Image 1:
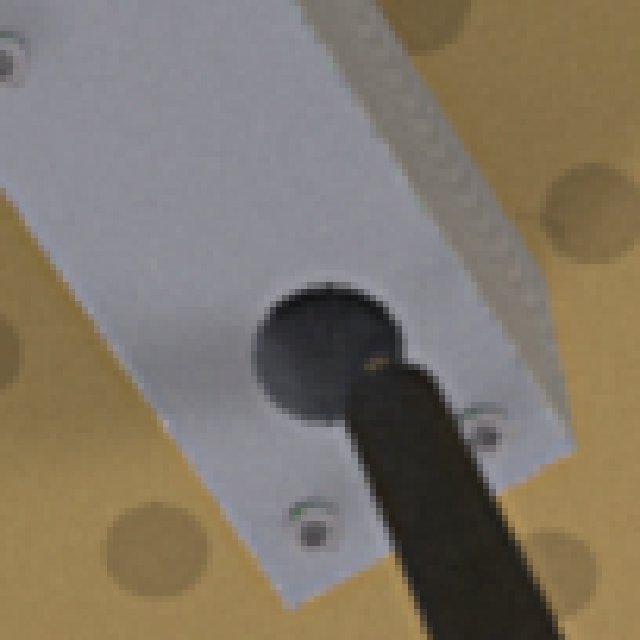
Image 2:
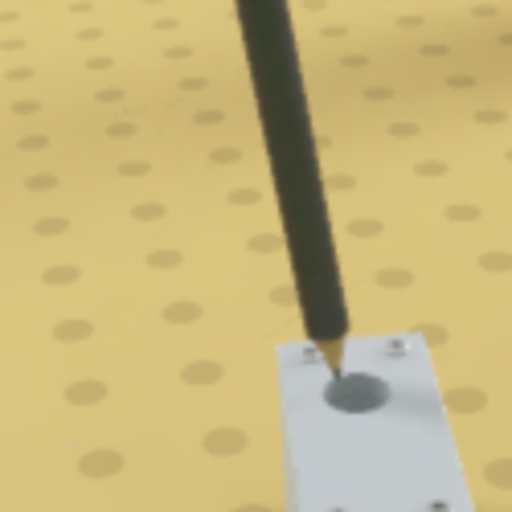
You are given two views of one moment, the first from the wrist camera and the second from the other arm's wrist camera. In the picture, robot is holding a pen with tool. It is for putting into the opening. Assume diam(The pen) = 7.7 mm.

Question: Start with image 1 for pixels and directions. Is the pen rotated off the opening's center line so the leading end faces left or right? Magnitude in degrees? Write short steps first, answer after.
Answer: Leading end at (374, 363)
30 mm back along its center line: (443, 520)
If it were straight, that would be at (375, 534)
The difference has a component of 67.6 px right
At about 14.89 px/mm, that's 67.6 / 14.89 = 4.5 mm
Its back end leans asin(4.5 / 30) = 9° that way, so its leading end points left
So: left, 9 degrees

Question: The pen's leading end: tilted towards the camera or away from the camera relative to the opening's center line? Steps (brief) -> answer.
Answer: Leading end at (374, 363)
30 mm back along its center line: (443, 520)
If it were straight, that would be at (375, 534)
The difference has a component of 10.7 px towards the camera
At about 13.54 px/mm, that's 10.7 / 13.54 = 0.8 mm
Its back end leans asin(0.8 / 30) = 2° that way, so its leading end points away from the camera
So: away

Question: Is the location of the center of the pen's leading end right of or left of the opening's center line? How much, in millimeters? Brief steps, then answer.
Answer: Leading end at (374, 363), opening at (329, 354)
Gap along the axis ≈ 2.2 mm
Pushed straight in, it lands at (374, 352)
Its miss has a component of 45.0 px right
Scale that way ≈ 12.87 px/mm
Offset = 45.0 / 12.87 = 3.5 mm
So: right, 3.5 mm
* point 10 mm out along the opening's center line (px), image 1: (327, 405)
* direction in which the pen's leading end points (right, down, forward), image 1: [-0.27, -0.25, 0.93]
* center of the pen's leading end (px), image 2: (337, 378)
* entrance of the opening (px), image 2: (357, 392)
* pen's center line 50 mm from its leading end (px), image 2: (282, 106)
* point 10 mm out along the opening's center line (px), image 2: (356, 344)
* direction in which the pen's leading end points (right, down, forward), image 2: [0.20, 0.82, 0.54]
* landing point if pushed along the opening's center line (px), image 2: (337, 388)
